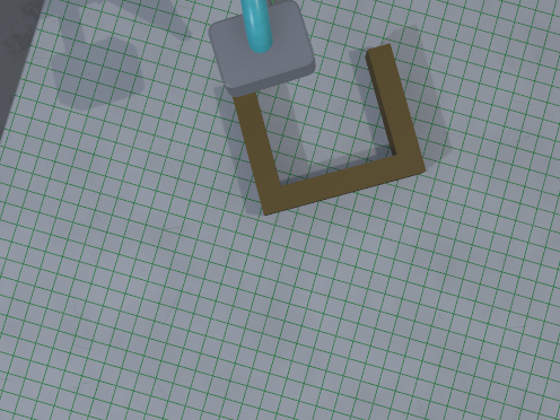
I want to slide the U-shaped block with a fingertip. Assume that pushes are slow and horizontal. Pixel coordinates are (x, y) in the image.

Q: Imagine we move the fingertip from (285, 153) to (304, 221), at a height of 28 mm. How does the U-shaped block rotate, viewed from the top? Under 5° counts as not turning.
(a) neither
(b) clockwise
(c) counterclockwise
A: c
